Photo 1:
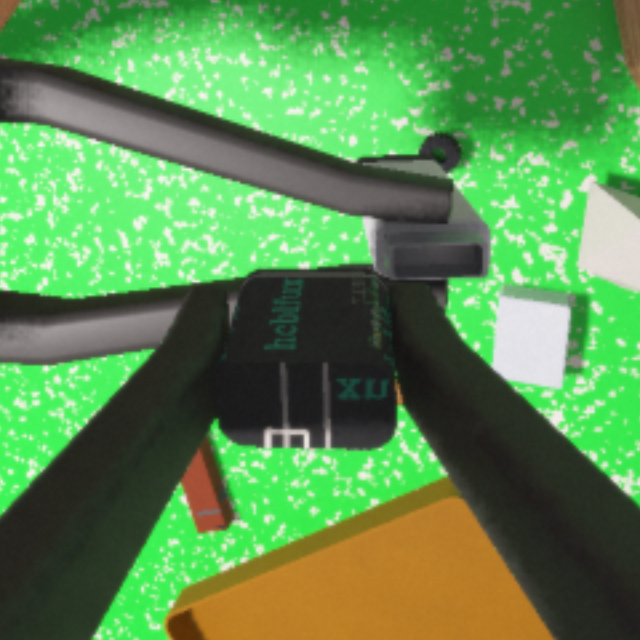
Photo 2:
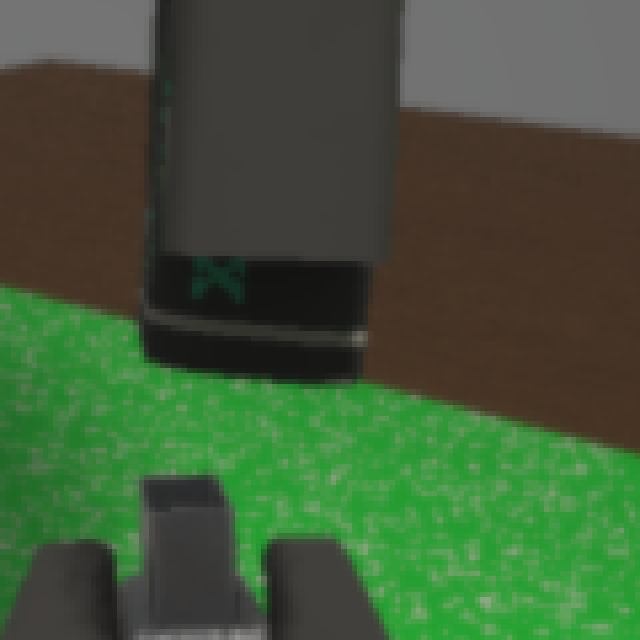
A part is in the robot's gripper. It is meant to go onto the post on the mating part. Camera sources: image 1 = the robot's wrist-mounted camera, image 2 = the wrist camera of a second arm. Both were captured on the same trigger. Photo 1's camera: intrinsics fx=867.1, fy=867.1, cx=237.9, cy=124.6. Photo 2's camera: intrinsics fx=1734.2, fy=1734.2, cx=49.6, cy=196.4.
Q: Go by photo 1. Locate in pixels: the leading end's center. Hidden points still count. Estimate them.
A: (314, 303)

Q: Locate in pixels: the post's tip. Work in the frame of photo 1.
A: (437, 261)

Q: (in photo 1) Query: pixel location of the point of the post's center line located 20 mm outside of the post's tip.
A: (455, 298)

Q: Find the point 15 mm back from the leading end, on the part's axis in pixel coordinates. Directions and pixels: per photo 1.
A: (310, 350)

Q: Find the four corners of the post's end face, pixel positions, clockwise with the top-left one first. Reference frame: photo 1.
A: (386, 244), (488, 241), (488, 278), (388, 280)

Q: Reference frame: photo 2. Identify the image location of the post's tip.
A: (182, 492)

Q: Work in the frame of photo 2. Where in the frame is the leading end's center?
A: (239, 353)

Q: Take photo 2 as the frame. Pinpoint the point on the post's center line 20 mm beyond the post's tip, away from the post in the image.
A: (170, 232)

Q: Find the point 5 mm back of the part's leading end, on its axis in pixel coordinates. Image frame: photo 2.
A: (248, 276)

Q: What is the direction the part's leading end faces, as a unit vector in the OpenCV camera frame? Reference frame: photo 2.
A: [-0.10, 0.99, 0.04]

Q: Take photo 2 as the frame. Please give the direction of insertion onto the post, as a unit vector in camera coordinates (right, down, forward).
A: [0.05, 1.00, -0.01]

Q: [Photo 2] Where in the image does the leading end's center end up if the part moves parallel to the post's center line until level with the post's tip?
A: (248, 546)

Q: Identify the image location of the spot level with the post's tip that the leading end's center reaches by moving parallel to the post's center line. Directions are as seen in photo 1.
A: (314, 280)

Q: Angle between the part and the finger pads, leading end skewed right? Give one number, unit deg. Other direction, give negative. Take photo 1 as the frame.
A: 4

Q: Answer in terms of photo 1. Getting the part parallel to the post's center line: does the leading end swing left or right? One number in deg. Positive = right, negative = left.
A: -4

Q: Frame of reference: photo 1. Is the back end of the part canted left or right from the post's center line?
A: Left

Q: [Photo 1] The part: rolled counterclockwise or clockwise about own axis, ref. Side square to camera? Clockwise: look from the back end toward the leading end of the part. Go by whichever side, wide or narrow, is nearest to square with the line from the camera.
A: Counterclockwise

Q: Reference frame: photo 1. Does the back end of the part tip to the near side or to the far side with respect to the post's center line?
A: Far side

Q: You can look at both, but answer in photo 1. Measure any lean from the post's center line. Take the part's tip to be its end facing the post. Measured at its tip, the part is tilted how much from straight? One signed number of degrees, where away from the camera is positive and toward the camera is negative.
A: -8°
